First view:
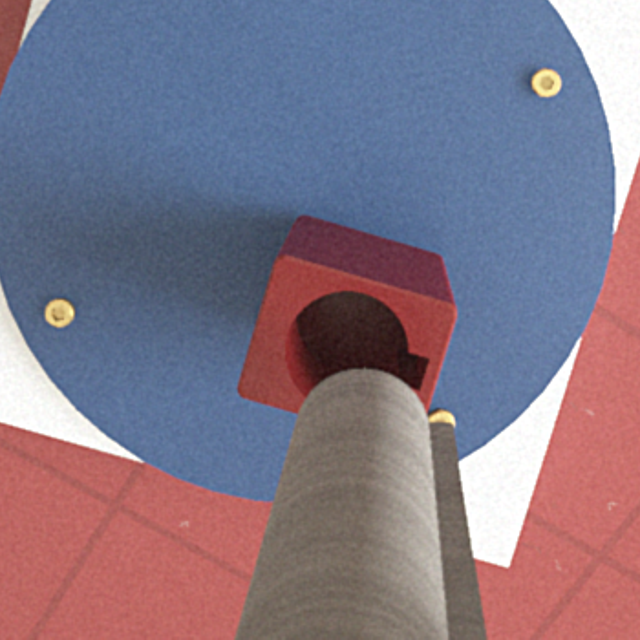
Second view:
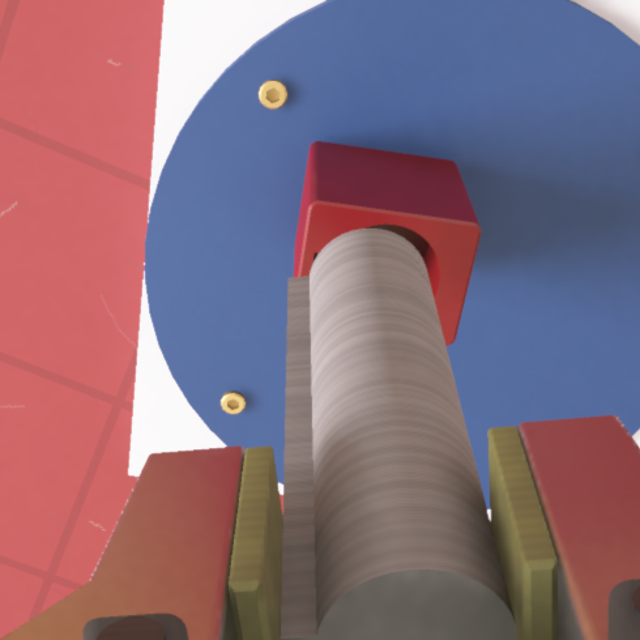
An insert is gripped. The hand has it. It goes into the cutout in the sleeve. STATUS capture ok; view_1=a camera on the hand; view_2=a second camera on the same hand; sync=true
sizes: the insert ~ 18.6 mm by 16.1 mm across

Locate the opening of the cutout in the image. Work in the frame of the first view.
(346, 352)
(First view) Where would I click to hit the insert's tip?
(362, 436)
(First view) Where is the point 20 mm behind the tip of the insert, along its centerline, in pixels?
(354, 517)
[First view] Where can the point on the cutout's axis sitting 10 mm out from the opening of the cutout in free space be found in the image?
(343, 378)
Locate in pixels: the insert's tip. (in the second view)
(368, 284)
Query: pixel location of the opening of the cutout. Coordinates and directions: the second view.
(384, 276)
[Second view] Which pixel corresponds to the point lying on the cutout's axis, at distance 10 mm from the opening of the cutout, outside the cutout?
(388, 305)
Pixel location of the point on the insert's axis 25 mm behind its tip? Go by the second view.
(380, 376)
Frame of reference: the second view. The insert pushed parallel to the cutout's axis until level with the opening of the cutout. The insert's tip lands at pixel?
(364, 245)
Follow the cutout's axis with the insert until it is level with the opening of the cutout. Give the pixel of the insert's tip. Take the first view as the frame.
(365, 391)
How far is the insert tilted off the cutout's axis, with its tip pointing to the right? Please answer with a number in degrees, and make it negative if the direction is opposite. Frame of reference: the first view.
+1
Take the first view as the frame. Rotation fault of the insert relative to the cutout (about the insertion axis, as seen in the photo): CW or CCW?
CCW
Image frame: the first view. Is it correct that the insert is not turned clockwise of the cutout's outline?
Yes
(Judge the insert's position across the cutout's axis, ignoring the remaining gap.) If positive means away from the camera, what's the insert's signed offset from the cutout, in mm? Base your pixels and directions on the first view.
+5.2 mm
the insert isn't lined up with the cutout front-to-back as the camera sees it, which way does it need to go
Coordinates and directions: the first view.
forward, toward the camera
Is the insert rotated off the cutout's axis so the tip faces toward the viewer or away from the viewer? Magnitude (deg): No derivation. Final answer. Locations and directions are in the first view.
away, 1°
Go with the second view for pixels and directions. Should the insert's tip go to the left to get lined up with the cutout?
no
